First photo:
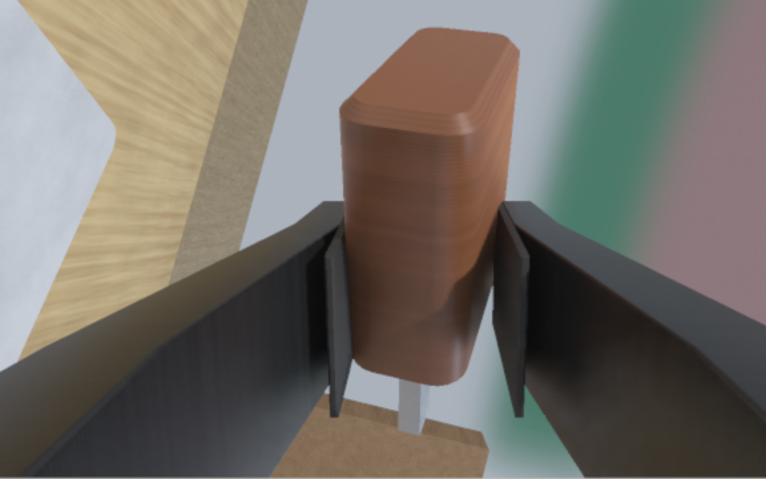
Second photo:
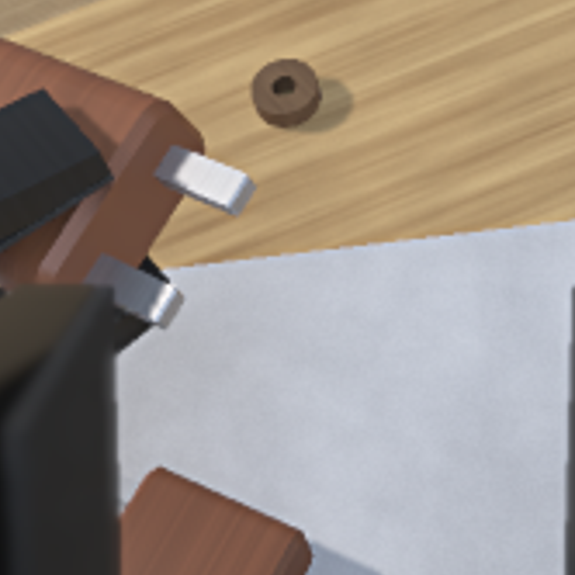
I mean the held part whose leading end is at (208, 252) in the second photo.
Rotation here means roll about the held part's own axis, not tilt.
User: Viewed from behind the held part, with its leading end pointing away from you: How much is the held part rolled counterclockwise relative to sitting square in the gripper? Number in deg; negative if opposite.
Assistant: -16

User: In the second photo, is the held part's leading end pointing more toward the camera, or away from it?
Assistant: toward

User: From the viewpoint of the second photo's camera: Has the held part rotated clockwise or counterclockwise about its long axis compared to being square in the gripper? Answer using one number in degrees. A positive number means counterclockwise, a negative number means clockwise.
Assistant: +16

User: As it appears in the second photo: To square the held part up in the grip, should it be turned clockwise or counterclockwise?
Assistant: clockwise

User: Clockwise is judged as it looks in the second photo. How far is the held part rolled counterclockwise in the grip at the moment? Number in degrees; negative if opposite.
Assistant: +16
